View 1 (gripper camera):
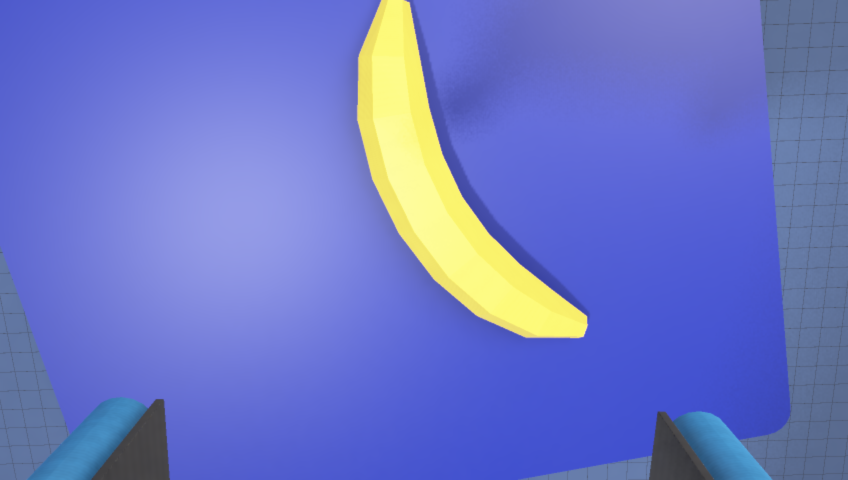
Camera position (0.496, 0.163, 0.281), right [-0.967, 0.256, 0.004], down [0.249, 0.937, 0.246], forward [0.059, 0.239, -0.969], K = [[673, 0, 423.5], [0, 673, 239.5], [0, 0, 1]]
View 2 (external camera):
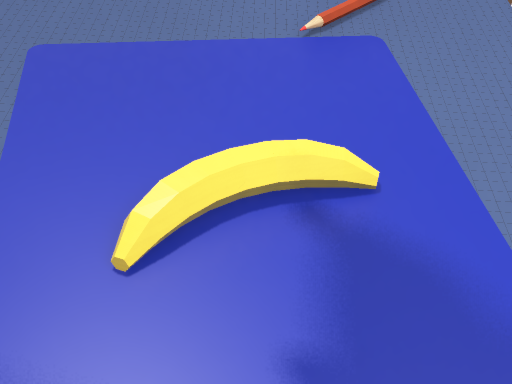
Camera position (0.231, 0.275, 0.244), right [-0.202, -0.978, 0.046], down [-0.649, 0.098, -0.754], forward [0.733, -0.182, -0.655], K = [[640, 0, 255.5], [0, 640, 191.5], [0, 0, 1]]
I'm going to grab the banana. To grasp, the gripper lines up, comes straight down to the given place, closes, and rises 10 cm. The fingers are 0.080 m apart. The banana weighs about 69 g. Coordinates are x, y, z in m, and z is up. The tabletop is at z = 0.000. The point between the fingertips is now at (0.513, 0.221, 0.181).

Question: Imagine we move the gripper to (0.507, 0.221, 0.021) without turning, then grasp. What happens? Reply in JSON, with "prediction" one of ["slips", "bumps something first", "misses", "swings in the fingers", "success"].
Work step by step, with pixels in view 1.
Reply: Open fingertips: (331, 218) and (532, 224)
Their height above the table: 0.021 m
Way in: clear.
The fingers overlap it by 0.005 m from their tips.
They meet a corner or a slope.
That's too steep for friction to hold.
Answer: {"prediction": "slips"}
